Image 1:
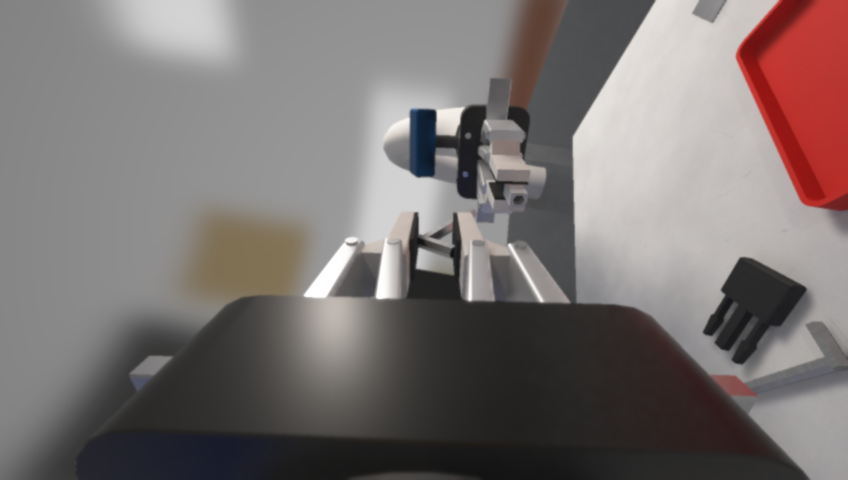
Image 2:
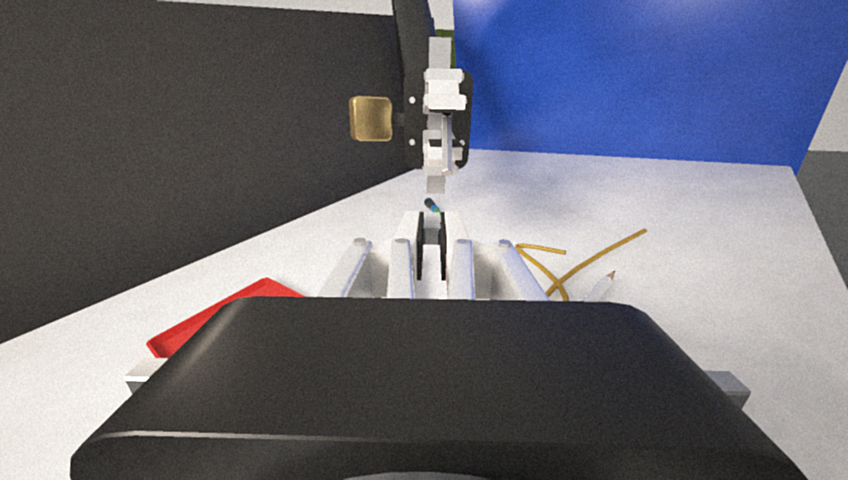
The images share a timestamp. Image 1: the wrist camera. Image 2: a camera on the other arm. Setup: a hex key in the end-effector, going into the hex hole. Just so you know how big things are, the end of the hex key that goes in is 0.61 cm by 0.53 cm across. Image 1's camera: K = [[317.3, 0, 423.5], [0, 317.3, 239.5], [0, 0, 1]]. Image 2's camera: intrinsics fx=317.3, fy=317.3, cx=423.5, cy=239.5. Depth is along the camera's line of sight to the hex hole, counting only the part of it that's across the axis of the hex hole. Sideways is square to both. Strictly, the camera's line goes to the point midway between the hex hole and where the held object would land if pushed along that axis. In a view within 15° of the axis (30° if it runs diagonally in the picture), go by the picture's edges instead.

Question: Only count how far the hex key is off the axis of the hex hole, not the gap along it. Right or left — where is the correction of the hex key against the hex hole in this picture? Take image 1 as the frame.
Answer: Right

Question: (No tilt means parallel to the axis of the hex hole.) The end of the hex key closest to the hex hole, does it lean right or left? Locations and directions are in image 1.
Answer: It leans right.

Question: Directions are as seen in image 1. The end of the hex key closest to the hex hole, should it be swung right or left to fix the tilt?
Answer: It should be swung left.

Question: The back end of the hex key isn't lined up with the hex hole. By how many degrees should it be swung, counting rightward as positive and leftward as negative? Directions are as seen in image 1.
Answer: +29°
